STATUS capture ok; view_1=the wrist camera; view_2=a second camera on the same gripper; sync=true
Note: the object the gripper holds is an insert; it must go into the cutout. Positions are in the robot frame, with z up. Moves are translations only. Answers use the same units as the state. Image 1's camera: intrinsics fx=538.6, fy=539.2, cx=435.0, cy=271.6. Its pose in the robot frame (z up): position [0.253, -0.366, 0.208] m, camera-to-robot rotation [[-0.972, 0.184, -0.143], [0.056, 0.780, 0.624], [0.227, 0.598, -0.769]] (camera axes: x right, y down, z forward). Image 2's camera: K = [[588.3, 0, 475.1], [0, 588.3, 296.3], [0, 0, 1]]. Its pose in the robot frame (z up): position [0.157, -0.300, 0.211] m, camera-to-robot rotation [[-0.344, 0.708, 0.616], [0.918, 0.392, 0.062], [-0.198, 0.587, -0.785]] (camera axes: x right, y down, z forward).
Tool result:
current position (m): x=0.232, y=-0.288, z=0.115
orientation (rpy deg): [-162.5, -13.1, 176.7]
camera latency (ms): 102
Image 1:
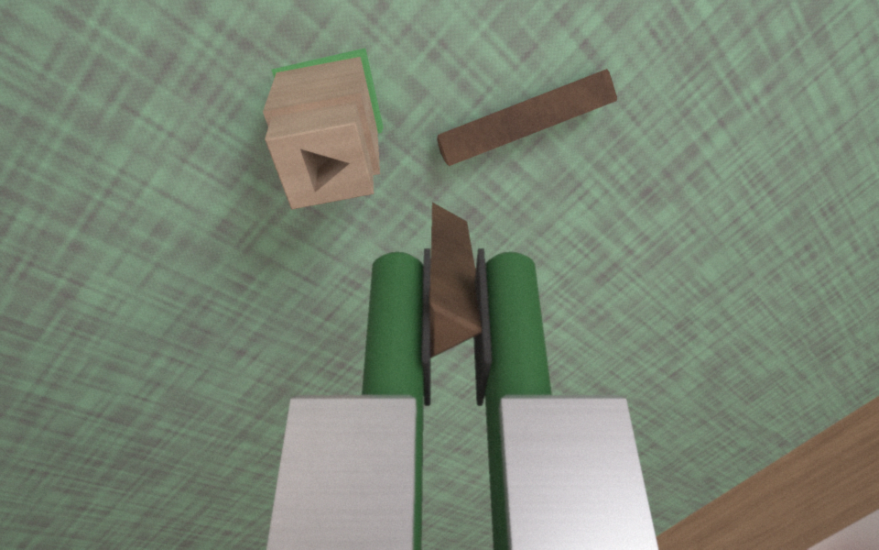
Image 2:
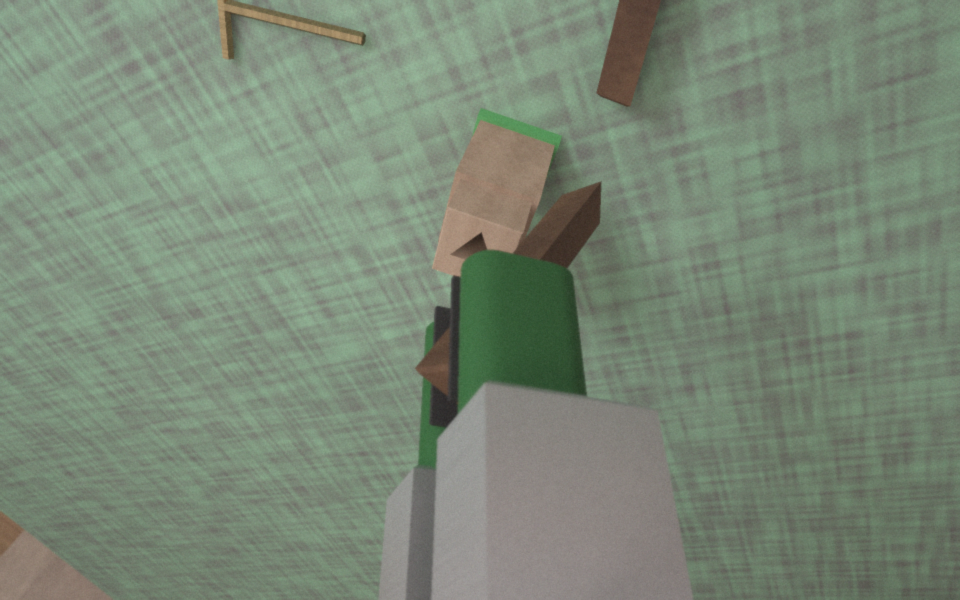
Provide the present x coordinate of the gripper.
0.232
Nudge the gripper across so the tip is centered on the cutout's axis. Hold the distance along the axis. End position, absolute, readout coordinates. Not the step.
x=0.266, y=-0.309, z=0.111
